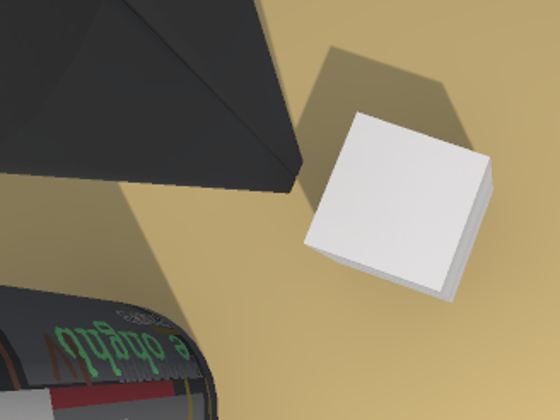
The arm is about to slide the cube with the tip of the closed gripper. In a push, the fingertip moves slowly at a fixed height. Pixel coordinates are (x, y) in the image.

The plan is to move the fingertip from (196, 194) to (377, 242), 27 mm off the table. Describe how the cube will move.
It slides, and turns counterclockwise by about 20° (seen from above).
